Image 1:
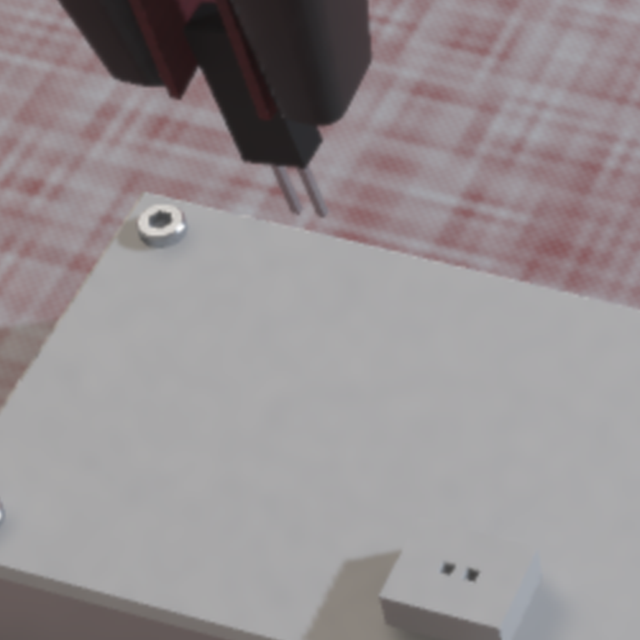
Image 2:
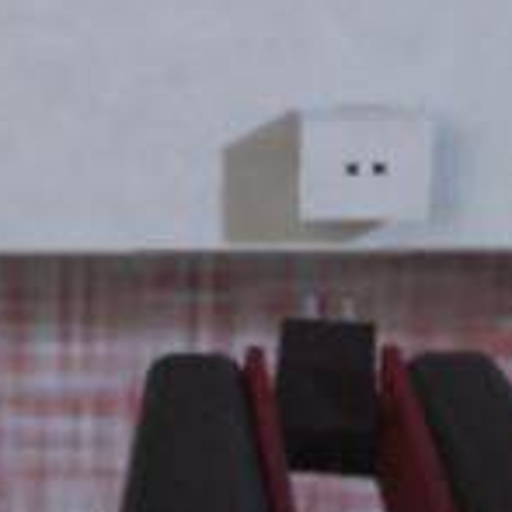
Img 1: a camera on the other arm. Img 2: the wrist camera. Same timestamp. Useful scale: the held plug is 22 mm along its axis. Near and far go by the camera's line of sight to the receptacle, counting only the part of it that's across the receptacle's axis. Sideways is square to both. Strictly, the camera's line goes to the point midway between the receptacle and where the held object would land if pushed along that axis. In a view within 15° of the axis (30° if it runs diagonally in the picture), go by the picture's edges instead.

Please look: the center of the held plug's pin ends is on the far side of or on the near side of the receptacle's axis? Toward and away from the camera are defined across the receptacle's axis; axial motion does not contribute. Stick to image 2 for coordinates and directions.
Near side
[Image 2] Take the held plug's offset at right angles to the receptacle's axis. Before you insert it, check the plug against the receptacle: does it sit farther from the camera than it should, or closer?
Closer
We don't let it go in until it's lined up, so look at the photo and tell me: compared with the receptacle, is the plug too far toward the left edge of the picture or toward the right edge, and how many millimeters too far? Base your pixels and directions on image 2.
Toward the left edge, 7.3 mm
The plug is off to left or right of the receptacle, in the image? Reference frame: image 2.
Left
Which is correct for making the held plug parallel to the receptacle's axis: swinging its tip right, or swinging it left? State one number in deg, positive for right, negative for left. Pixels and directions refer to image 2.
-9
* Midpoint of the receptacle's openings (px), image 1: (458, 571)
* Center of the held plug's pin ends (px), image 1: (310, 212)
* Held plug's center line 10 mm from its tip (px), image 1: (272, 127)
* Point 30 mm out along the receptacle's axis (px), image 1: (419, 377)
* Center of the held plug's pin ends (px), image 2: (329, 302)
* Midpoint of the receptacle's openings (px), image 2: (365, 170)
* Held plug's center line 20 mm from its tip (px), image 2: (322, 431)
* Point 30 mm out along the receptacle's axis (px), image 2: (430, 285)
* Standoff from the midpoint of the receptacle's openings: 43.9 mm
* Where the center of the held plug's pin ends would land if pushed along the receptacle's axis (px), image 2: (261, 128)
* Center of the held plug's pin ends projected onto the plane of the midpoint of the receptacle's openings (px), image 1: (381, 513)
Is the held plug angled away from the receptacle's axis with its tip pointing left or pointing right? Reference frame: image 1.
Right
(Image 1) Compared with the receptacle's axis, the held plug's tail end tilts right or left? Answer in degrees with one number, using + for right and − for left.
-8
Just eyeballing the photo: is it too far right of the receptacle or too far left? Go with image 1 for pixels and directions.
It's too far left.
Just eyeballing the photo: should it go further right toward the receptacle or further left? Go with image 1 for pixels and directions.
It should go further right.
